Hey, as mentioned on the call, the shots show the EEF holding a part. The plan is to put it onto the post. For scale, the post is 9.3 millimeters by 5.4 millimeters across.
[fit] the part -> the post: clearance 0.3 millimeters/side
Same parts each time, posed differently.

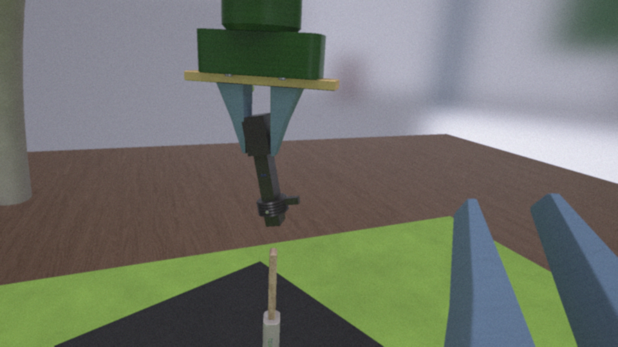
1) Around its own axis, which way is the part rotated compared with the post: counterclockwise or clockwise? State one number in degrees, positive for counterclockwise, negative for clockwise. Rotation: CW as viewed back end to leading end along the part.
-16

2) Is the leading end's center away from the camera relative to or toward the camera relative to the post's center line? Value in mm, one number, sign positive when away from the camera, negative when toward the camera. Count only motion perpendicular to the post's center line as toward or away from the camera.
2.9
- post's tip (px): (273, 250)
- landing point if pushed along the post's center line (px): (275, 248)

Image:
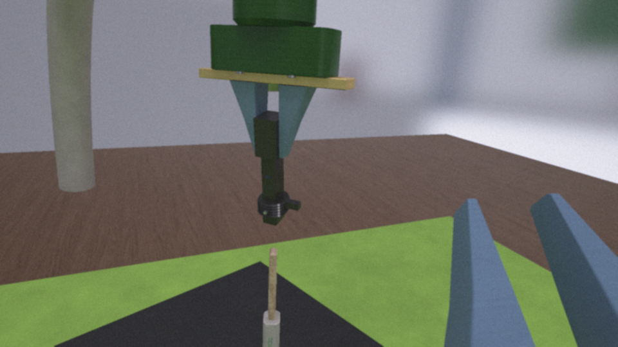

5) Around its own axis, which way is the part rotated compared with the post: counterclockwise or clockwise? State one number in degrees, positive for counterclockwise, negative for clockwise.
-25

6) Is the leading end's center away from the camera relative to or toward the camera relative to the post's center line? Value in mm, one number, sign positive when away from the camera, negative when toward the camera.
4.5
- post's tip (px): (273, 250)
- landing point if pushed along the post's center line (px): (273, 247)

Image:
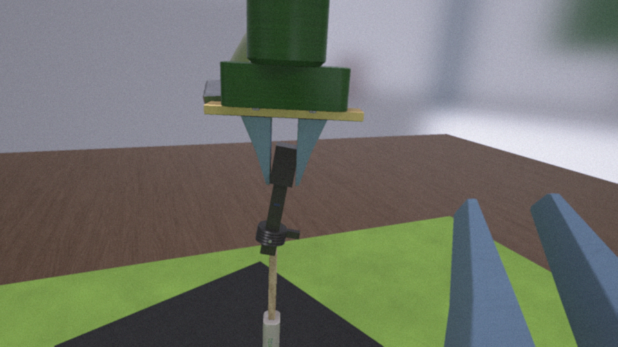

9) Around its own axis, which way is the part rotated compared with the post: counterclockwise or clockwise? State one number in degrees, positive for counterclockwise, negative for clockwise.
-2

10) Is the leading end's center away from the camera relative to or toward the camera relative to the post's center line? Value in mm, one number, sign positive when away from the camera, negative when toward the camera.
-3.8
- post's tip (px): (273, 250)
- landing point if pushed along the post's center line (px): (268, 253)
